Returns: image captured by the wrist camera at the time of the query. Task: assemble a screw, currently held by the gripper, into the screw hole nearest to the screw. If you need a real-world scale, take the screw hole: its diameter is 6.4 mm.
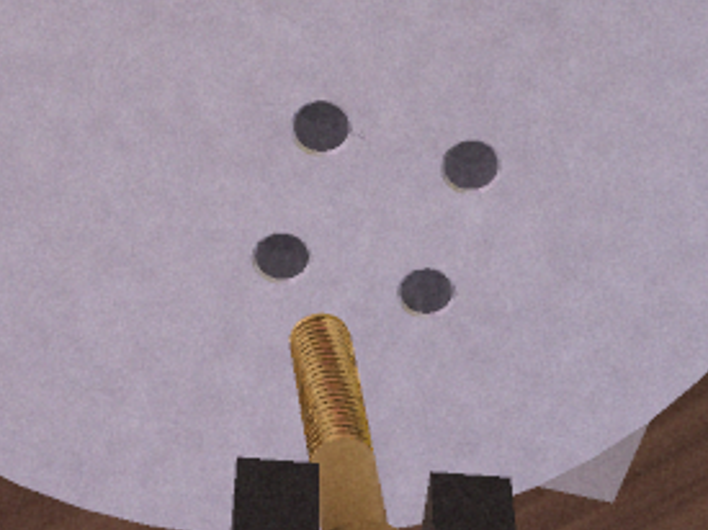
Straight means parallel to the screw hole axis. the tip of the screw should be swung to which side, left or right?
right
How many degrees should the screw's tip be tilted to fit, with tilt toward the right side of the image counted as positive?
6°
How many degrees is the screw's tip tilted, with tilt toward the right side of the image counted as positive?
-6°
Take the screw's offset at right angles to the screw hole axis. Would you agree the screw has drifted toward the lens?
Yes
